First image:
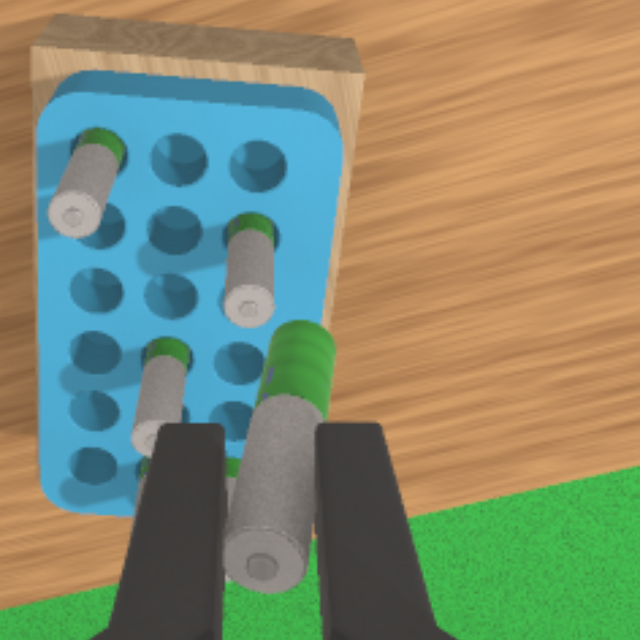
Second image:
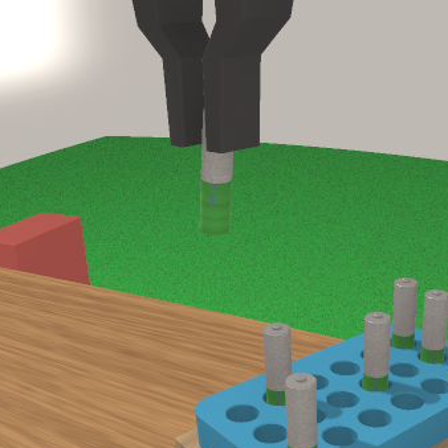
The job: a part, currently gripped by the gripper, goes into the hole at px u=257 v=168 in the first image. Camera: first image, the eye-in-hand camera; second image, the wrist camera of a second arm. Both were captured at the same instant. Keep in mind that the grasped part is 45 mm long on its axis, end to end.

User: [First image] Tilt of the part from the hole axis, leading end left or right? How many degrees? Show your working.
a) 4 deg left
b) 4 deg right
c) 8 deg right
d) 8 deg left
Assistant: Leading end at [303, 346]
30 mm back along its center line: [278, 478]
If it were straight, that would be at [311, 480]
The difference has a component of 33.4 px left
At about 7.76 px/mm, that's 33.4 / 7.76 = 4.3 mm
Its tail end leans asin(4.3 / 30) = 8° that way, so its leading end points right
=> c
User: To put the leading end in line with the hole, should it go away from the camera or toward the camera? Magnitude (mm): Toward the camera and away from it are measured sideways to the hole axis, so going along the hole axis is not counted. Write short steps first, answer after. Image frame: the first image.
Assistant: The first image: leading end at [303, 346], hole at [257, 168]
The second image: leading end at [214, 230], hole at [242, 412]
Let g be the gap along the axis, d the offset away from the first image's camera, and s the offset to the right in the first image
s ≈ 7.6 mm
In the first image it looks 28.0 mm out along the axis: 0.4 g + 0.91 d - 0.04 s = 28.0
In the second image it looks 63.5 mm out along the axis: 0.84 g + 0.35 d + 0.41 s = 63.5
Solving: g = 72.1 mm, d = -0.6 mm
=> 0.6 mm away
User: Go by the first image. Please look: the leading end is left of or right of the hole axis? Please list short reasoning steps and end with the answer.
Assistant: Leading end at [303, 346], hole at [257, 168]
Gap along the axis ≈ 72.1 mm
Pushed straight in, it lands at [290, 163]
Its miss has a component of 33.5 px right
Scale that way ≈ 4.41 px/mm
Offset = 33.5 / 4.41 = 7.6 mm
=> Right
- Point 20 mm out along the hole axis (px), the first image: [256, 206]
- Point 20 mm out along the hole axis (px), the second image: [239, 367]
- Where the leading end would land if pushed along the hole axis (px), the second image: [228, 406]
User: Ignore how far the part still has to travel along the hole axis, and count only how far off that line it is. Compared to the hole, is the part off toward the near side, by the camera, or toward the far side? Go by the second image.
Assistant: Toward the far side, 5.3 mm.
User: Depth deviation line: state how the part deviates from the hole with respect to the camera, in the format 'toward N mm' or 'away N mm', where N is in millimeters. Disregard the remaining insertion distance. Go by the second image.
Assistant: away 5.3 mm
